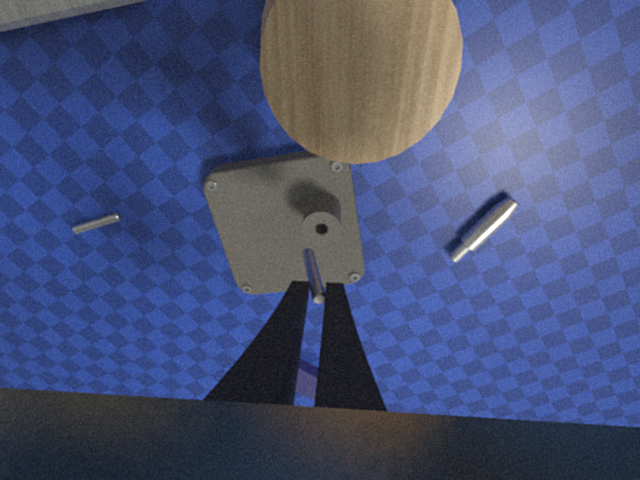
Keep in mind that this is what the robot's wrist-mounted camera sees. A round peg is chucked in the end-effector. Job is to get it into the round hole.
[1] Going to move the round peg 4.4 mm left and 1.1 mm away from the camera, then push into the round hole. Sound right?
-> No. That move goes the wrong way. Tilt the round peg's back end 12° left, pivoting on its tip. Shift the round peg 4.4 mm right and 1.1 mm away from the camera. Then push it straight in.
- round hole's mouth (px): (321, 229)
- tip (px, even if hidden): (307, 252)
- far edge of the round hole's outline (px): (320, 234)
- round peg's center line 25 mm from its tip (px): (317, 293)
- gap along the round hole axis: 20.6 mm
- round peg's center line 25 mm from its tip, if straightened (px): (302, 293)
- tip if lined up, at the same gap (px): (319, 255)
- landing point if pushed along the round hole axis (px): (311, 226)
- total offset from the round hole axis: 4.5 mm
